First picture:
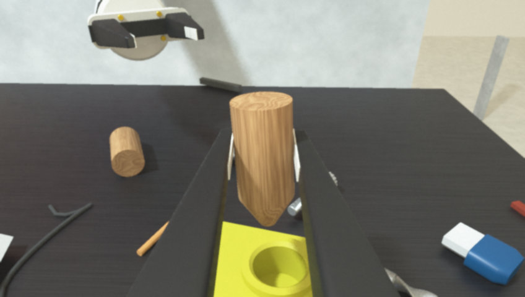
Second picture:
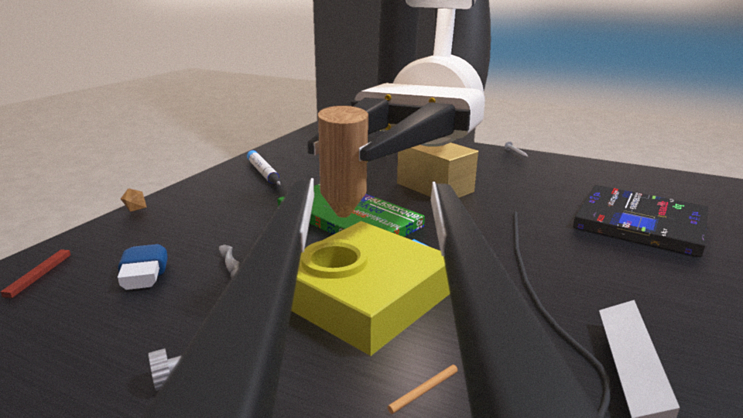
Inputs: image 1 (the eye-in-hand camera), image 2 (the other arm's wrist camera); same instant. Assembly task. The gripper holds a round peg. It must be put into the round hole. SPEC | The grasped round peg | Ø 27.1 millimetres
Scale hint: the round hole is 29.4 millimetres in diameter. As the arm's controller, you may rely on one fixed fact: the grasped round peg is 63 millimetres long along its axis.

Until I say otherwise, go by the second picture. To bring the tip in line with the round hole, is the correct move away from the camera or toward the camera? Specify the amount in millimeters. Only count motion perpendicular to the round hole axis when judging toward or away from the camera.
2.9 mm away

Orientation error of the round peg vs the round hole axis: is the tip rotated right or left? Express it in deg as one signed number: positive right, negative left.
-1

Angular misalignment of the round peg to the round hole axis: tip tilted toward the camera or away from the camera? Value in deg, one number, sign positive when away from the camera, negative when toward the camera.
6

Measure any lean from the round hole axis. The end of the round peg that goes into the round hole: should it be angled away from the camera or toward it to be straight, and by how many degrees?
Toward the camera, 6°

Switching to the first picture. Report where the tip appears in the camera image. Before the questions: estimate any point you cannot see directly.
(267, 221)

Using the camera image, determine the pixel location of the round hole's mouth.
(279, 262)

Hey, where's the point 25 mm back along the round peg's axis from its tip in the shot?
(265, 177)

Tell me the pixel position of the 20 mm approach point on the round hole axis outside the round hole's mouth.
(280, 234)

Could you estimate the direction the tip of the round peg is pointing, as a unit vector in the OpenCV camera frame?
[0.05, 0.91, 0.41]

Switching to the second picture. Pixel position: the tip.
(343, 214)

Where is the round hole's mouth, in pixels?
(334, 254)

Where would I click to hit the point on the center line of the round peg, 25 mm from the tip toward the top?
(343, 177)

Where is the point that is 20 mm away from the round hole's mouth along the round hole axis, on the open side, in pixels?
(333, 225)

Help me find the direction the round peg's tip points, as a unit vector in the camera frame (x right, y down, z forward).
[-0.03, 0.86, 0.51]

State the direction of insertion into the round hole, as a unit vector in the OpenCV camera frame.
[-0.01, 0.91, 0.41]

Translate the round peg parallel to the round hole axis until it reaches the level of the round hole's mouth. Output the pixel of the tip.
(344, 256)

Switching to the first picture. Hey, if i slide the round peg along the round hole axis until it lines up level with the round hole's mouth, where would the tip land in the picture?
(267, 263)

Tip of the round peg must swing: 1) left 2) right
1

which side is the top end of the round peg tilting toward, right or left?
left
